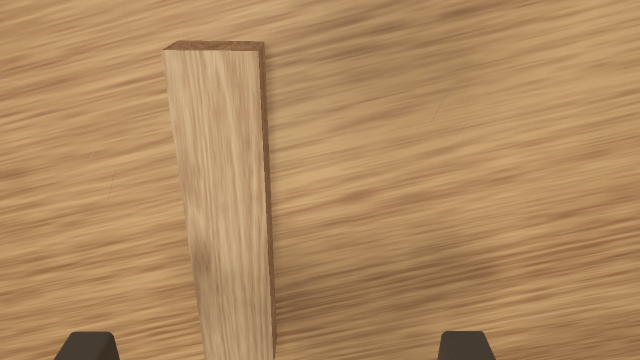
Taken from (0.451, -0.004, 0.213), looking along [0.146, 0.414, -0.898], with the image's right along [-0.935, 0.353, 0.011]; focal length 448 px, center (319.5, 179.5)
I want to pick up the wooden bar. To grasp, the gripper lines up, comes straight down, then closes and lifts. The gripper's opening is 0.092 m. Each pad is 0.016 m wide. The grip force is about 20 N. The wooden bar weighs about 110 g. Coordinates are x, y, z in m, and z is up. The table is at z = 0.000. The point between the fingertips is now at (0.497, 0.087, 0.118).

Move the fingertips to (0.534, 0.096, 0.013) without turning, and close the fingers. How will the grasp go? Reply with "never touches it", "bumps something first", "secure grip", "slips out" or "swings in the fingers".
secure grip
